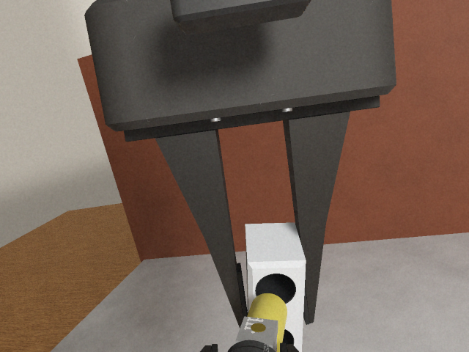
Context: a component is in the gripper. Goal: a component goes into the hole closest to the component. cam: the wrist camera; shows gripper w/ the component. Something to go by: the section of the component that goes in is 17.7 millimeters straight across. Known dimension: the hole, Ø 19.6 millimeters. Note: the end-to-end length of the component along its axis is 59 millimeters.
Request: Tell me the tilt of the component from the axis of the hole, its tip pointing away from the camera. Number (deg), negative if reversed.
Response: 12

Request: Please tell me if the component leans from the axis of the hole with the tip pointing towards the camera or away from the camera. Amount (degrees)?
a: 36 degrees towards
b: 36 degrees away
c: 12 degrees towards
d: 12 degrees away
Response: d

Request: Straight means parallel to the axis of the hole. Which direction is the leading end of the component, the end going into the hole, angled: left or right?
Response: right

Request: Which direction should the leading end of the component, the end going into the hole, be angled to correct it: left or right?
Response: left

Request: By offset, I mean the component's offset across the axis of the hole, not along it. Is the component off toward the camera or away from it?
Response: away

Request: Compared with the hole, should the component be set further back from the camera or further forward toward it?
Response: Further forward
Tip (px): (269, 309)
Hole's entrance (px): (275, 290)
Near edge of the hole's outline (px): (273, 274)
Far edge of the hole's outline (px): (277, 305)
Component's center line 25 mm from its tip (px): (260, 340)
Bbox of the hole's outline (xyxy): [256, 274, 295, 305]
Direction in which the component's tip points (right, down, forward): [0.23, -0.21, 0.95]
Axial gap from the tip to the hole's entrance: 8.5 mm
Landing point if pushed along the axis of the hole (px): (267, 297)
